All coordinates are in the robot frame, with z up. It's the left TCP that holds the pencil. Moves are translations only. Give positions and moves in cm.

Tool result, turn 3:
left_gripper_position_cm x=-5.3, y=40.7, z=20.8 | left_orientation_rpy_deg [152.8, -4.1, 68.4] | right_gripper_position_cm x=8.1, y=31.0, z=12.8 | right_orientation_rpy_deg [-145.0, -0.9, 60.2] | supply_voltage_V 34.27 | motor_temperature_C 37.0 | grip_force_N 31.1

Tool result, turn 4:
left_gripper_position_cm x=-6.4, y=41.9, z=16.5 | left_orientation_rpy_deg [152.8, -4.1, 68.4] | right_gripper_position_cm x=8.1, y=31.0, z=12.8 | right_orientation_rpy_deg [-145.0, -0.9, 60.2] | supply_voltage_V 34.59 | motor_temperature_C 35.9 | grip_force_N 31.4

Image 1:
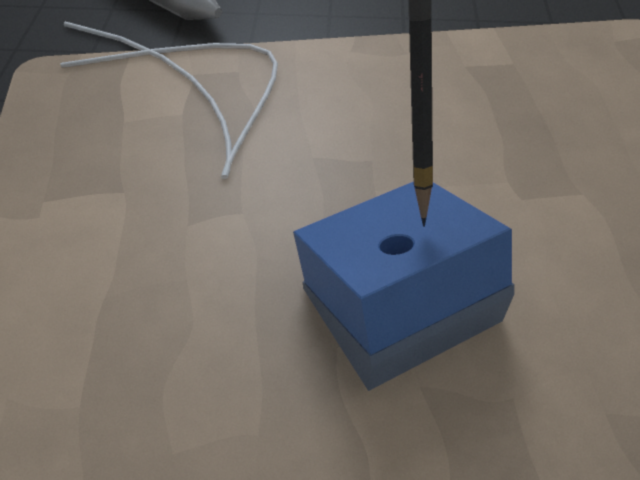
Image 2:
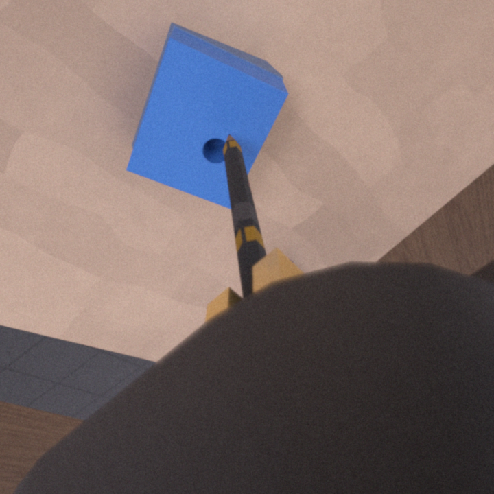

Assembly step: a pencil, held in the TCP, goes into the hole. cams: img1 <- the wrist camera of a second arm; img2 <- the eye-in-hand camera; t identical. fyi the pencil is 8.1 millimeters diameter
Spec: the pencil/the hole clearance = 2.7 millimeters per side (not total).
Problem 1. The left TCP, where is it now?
x=-6.4, y=41.9, z=16.5

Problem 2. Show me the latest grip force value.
31.4 N
